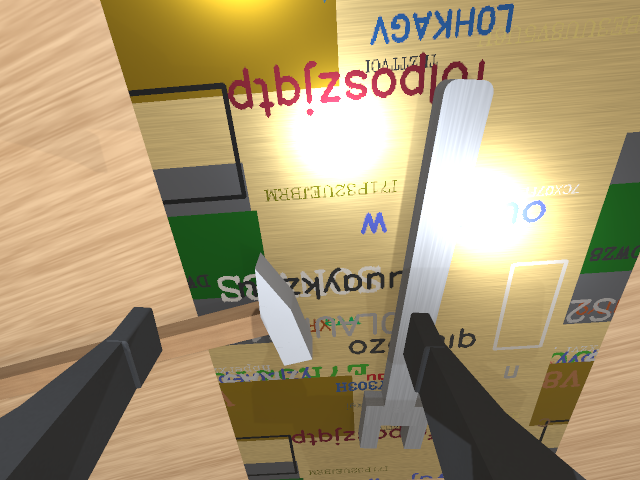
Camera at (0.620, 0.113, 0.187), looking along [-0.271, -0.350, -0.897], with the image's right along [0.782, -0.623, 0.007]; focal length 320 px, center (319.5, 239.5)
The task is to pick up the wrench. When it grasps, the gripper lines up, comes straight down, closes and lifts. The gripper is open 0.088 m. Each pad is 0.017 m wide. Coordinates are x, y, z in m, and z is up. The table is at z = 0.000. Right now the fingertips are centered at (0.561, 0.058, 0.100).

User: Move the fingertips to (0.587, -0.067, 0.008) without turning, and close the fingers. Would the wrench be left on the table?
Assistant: No

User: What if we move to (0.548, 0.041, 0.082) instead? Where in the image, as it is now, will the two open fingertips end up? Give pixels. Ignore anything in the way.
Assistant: (189, 338) and (391, 342)

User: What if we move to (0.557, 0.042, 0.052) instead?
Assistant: (221, 286) and (393, 289)

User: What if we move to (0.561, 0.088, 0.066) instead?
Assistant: (137, 229) and (348, 234)

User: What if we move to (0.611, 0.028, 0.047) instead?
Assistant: (320, 242) and (497, 246)

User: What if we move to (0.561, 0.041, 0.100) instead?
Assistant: (195, 357) and (430, 361)

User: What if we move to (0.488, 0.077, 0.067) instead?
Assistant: (61, 331) and (243, 334)

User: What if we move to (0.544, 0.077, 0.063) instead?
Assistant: (137, 264) and (333, 268)
